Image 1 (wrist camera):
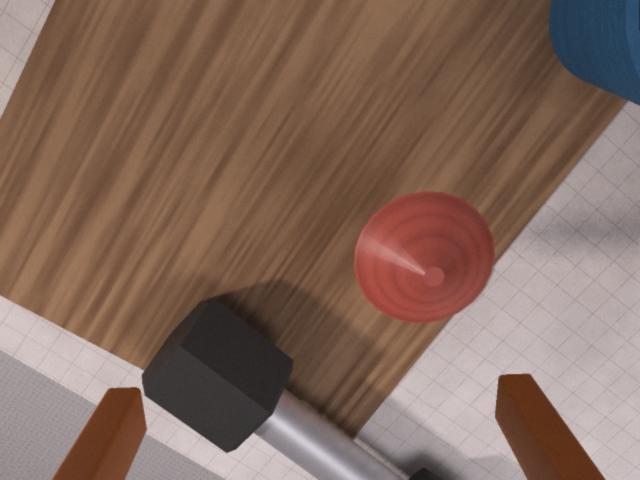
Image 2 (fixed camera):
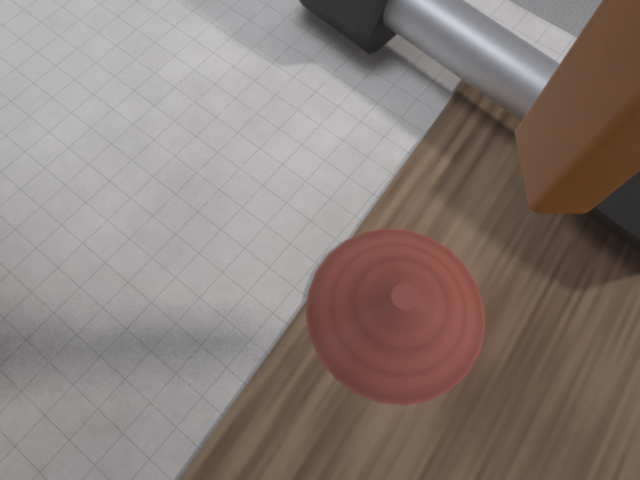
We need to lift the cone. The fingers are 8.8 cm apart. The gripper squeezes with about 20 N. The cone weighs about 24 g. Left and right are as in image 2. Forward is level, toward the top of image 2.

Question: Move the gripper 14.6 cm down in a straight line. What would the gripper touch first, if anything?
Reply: The cone
